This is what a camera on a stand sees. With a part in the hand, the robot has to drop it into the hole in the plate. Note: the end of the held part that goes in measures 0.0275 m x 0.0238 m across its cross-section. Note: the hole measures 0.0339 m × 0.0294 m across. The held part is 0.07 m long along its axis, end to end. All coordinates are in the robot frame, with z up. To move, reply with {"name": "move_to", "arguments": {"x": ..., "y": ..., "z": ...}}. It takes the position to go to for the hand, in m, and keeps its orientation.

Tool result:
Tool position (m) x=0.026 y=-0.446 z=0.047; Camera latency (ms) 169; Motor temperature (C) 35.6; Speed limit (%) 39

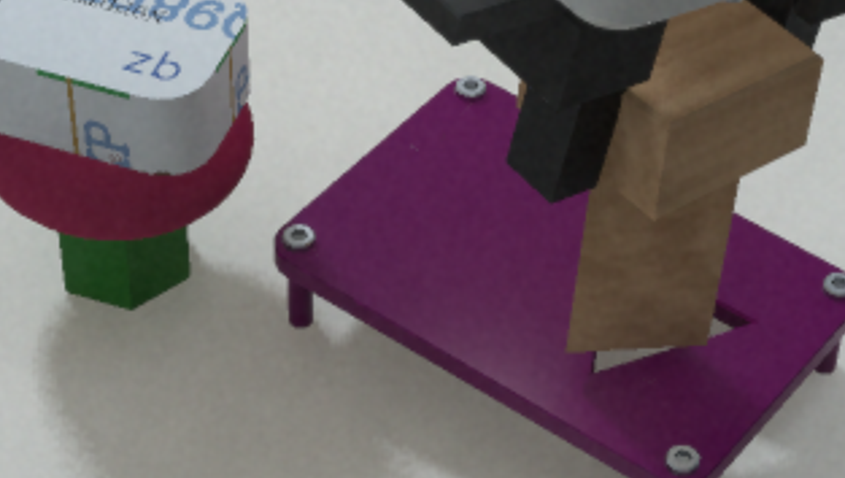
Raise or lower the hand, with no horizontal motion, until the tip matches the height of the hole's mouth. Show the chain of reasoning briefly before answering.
Now at x=0.026 y=-0.446 z=0.047
Move by x=0.000 y=0.000 z=-0.003
x: 0.026 + 0.000 = 0.026
y: -0.446 + 0.000 = -0.446
z: 0.047 - 0.003 = 0.044
Final answer: {"name": "move_to", "arguments": {"x": 0.026, "y": -0.446, "z": 0.044}}
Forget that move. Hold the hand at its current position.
{"name": "move_to", "arguments": {"x": 0.026, "y": -0.446, "z": 0.047}}
